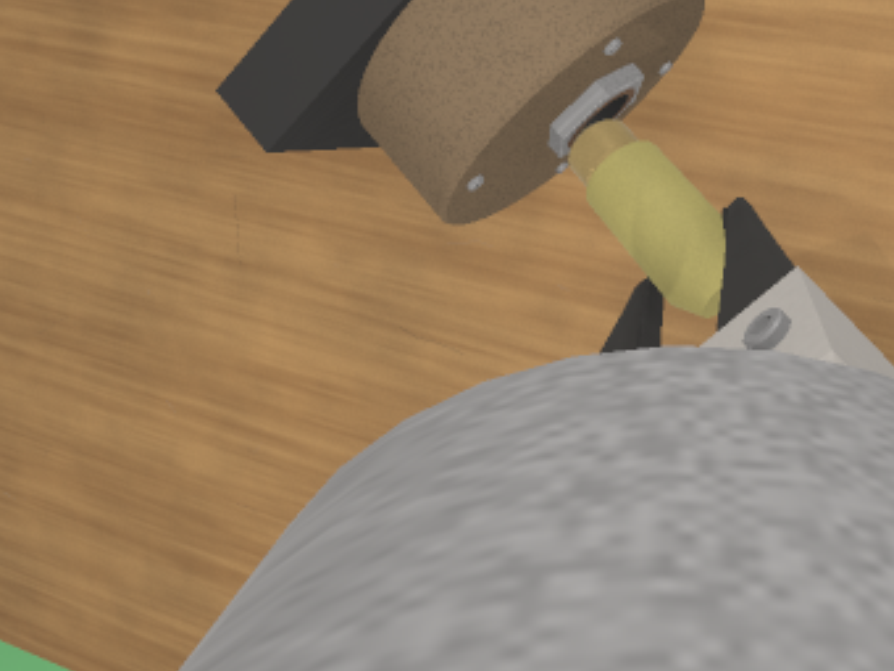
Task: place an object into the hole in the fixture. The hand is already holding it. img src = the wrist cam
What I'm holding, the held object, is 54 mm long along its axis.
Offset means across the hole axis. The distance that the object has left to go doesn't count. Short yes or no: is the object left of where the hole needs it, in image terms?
Yes
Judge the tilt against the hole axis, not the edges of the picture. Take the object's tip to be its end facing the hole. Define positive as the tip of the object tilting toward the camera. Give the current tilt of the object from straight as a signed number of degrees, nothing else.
-24
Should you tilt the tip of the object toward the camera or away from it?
toward
